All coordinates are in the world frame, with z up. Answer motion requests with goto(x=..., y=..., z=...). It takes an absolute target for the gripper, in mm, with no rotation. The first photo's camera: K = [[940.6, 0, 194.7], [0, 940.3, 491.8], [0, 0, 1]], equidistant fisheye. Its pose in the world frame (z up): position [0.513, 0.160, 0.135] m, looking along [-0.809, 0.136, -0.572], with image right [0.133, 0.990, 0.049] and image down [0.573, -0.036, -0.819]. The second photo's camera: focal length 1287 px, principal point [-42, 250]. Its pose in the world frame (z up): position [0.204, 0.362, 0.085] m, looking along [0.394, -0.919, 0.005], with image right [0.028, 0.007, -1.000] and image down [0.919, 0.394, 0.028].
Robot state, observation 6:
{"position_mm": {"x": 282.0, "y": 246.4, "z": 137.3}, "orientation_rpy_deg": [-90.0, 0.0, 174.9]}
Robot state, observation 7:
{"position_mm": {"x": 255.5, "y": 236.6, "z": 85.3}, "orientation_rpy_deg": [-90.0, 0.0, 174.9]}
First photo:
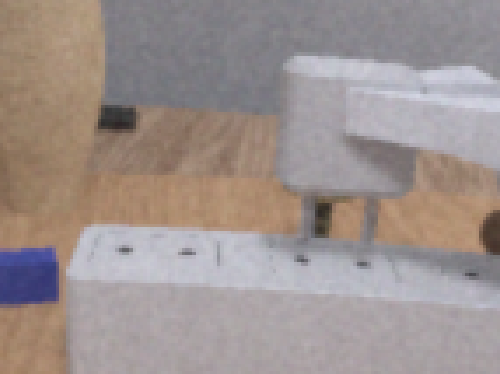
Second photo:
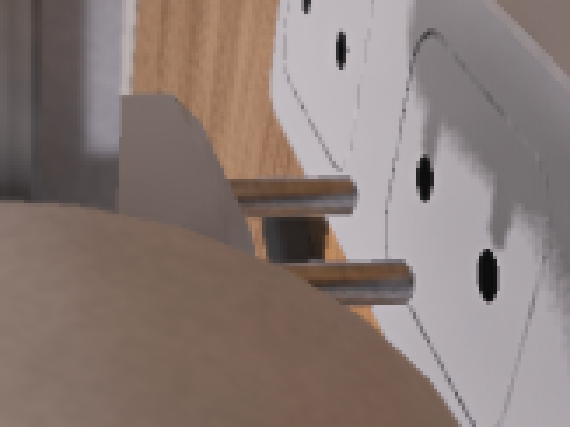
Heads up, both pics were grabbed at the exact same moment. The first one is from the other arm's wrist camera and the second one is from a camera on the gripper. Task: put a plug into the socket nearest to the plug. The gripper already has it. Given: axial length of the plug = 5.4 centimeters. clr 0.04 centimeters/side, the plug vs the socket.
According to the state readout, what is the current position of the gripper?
{"x": 255.5, "y": 236.6, "z": 85.3}
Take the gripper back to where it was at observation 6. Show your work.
Now at {"x": 255.5, "y": 236.6, "z": 85.3}
Move by {"x": 26.5, "y": 9.8, "z": 52.0}
x: 255.5 + 26.5 = 282.0
y: 236.6 + 9.8 = 246.4
z: 85.3 + 52.0 = 137.3
=> goto(x=282.0, y=246.4, z=137.3)
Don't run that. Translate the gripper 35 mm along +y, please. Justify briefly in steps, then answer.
Now at {"x": 255.5, "y": 236.6, "z": 85.3}
Move by {"x": 0.0, "y": 35.0, "z": 0.0}
x: 255.5 + 0.0 = 255.5
y: 236.6 + 35.0 = 271.6
z: 85.3 + 0.0 = 85.3
=> goto(x=255.5, y=271.6, z=85.3)
